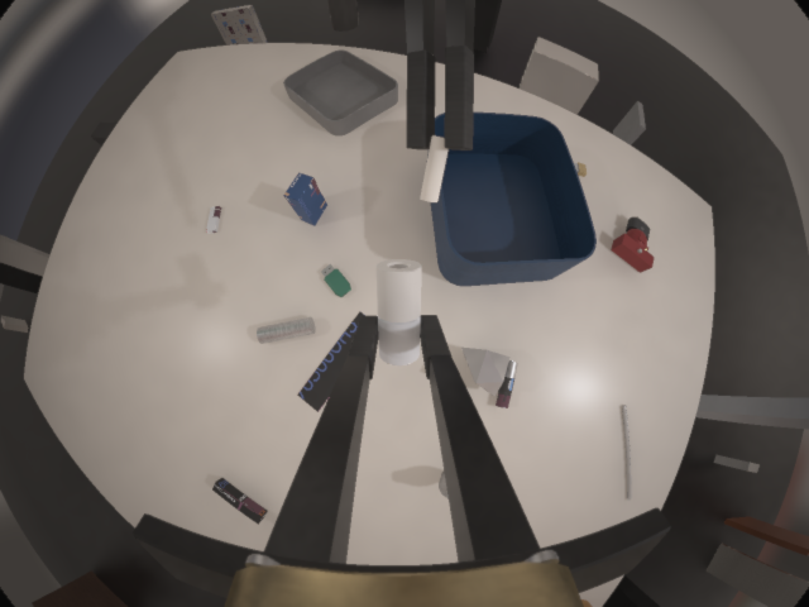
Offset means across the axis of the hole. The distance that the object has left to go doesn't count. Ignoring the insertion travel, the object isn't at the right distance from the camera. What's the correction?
Bring it closer to the camera.
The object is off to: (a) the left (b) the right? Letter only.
b
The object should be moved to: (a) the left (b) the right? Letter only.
a
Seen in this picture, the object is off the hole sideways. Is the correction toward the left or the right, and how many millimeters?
Toward the left, 12.3 mm
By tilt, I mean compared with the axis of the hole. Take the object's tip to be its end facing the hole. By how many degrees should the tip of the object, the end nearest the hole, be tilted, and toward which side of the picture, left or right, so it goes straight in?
10° to the right
